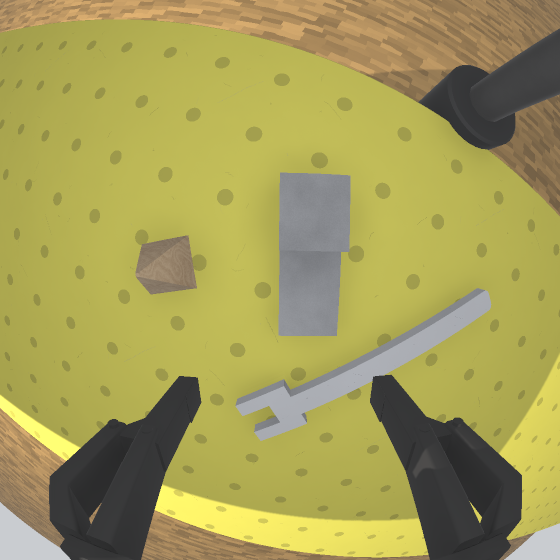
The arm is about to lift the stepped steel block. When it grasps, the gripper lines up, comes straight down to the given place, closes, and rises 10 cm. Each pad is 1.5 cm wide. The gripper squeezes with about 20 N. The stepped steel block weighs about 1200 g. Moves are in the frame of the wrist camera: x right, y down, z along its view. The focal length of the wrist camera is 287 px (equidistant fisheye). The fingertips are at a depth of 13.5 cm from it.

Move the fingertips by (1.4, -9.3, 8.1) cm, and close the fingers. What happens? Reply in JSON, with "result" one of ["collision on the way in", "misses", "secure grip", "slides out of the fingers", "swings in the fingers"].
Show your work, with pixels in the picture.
Open fingertips: (244, 232) and (358, 232)
Their height above the table: 1.8 cm
Way in: clear.
The fingers overlap it by 2.3 cm from their tips.
Width at the pads: 4.8 cm
Once gripped, the pads press on it head-on.
Weight: about 1200 g
Center of mass: (311, 236), 0.4 cm horizontally from the middle of where it's gripped
The pads can hold that.
Answer: {"result": "secure grip"}

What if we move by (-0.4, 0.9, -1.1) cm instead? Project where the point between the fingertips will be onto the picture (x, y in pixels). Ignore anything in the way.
(276, 418)

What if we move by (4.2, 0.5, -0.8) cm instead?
(370, 404)
